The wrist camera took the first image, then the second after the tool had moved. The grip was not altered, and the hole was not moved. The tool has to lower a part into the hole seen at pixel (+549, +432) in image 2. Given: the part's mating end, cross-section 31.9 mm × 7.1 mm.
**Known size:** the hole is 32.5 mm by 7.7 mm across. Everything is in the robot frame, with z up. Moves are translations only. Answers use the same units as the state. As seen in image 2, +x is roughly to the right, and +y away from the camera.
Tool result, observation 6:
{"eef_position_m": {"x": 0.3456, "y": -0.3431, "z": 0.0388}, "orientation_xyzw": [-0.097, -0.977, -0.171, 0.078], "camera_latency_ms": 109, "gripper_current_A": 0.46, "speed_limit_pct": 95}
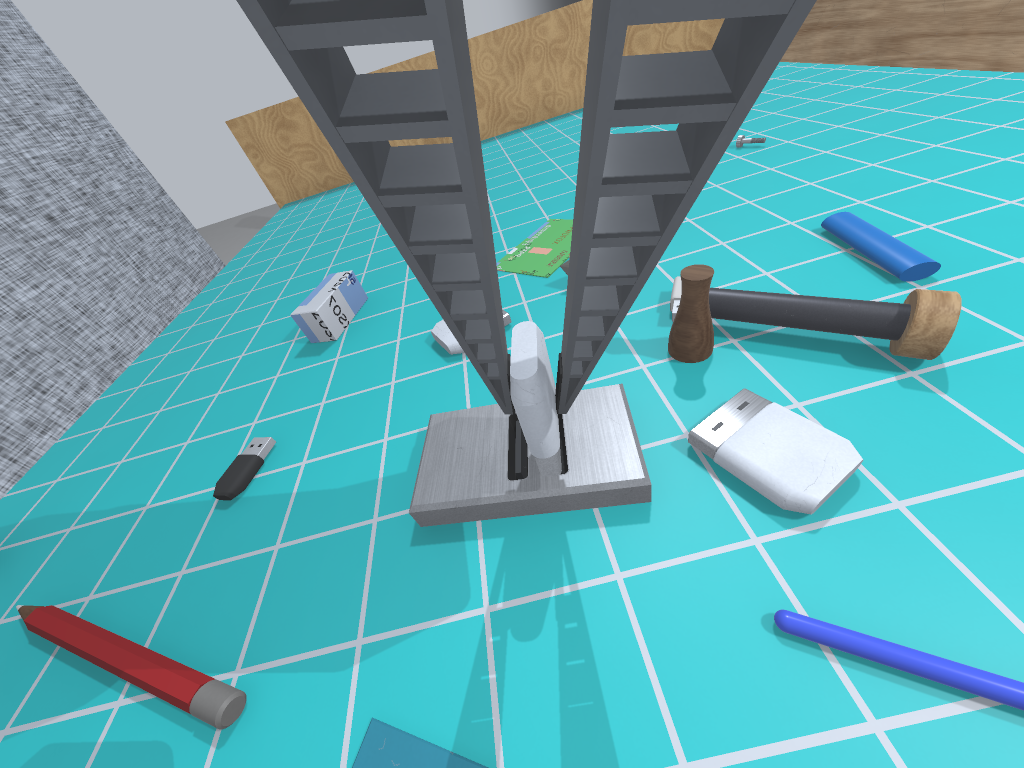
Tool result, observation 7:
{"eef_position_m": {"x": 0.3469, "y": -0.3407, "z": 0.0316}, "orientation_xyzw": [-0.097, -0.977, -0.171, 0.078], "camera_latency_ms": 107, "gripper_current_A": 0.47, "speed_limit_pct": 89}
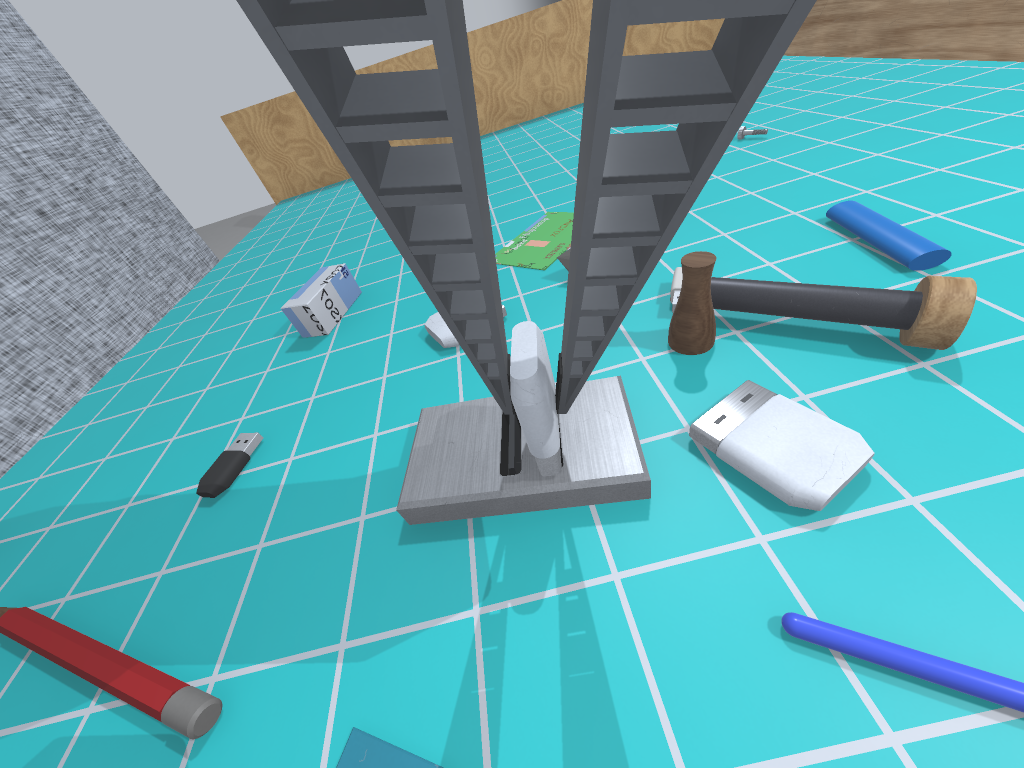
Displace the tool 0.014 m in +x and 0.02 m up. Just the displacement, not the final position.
{"x": 0.0140, "y": 0.0000, "z": 0.0200}
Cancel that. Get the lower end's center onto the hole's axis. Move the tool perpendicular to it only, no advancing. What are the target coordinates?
{"x": 0.3474, "y": -0.3365, "z": 0.0316}
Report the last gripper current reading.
0.47 A
